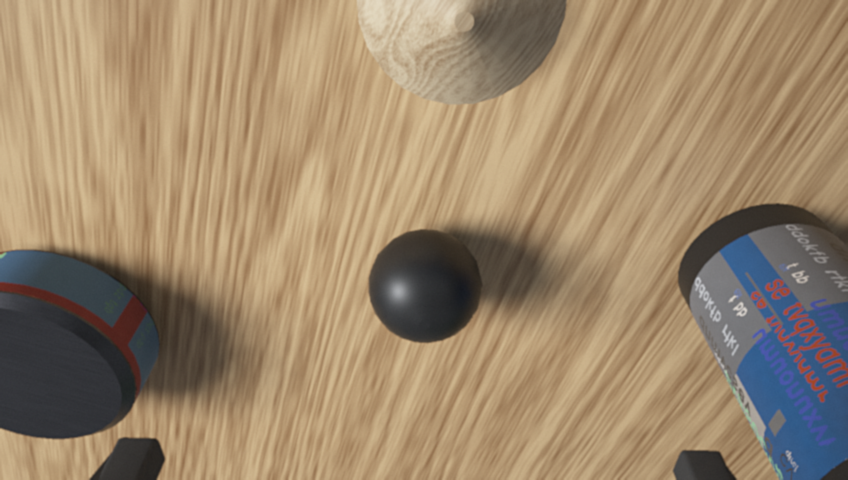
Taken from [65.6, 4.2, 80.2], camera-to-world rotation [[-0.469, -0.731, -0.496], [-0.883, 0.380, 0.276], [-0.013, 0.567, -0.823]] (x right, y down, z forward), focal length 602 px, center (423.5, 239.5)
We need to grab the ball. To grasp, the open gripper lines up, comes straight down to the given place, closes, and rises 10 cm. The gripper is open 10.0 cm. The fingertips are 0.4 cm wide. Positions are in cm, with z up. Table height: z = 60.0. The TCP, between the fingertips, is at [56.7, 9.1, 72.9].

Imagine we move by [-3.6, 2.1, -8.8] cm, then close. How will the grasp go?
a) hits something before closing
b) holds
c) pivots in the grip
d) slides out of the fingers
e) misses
d

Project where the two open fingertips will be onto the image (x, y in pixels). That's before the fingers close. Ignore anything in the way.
[281, 309] and [562, 316]

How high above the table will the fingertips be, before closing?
4.0 cm
